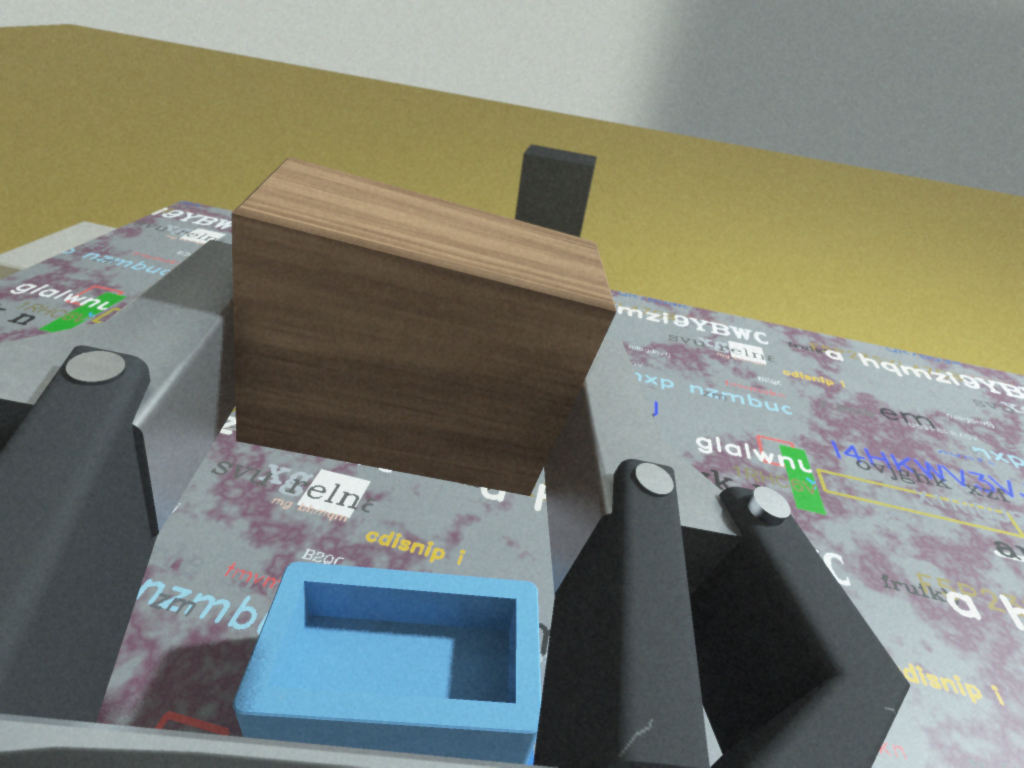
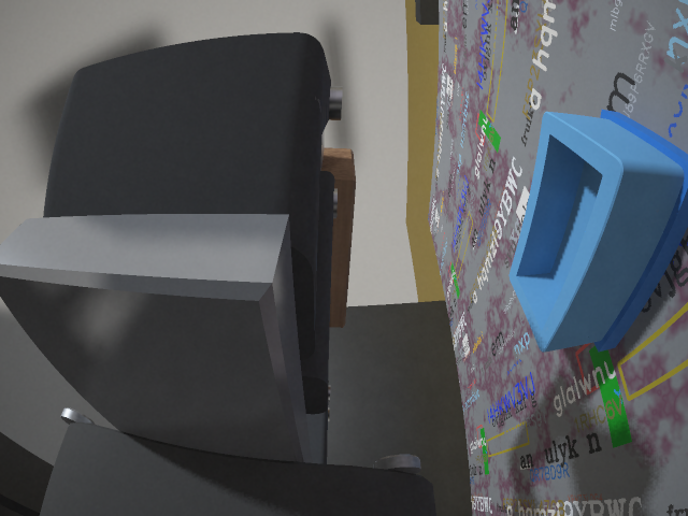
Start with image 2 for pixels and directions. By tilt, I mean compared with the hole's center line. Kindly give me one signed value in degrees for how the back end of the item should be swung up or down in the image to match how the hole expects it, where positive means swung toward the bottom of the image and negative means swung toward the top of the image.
+6°

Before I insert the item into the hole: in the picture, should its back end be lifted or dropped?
Dropped

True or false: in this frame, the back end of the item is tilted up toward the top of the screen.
True

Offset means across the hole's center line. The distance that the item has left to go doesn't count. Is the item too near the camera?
No

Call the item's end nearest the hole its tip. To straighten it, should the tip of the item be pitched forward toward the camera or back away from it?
The tip should be pitched forward toward the camera.

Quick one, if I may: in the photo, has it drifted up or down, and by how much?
Up, 1.8 mm

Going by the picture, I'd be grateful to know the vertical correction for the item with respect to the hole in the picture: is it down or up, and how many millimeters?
Down, 1.8 mm

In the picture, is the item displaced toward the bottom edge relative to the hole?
No
